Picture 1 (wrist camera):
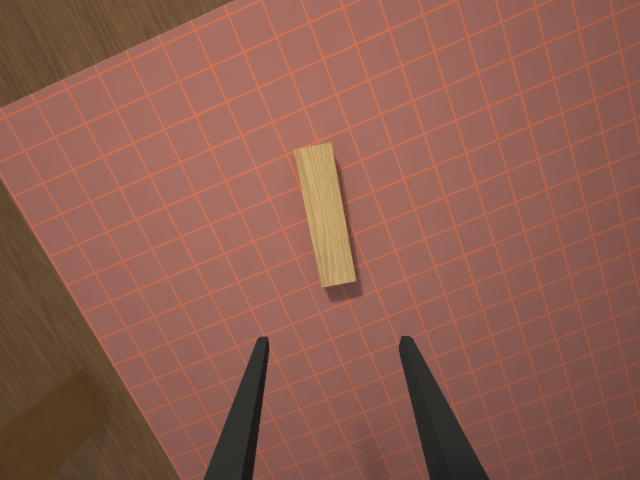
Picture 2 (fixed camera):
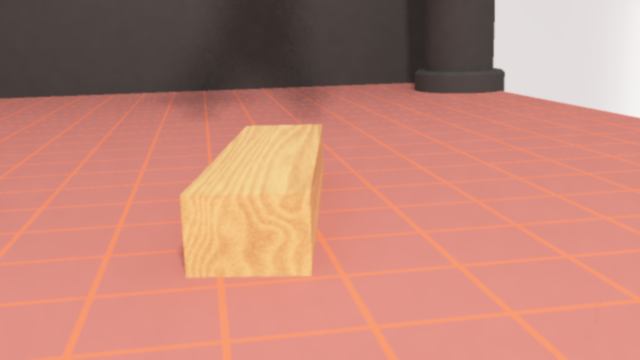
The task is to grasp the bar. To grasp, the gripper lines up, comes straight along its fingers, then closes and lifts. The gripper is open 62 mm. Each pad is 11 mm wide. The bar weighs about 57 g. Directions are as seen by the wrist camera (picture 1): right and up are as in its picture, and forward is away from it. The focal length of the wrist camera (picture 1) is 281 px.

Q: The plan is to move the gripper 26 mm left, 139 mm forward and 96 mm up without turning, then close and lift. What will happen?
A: A finger hits the bar on the way in.
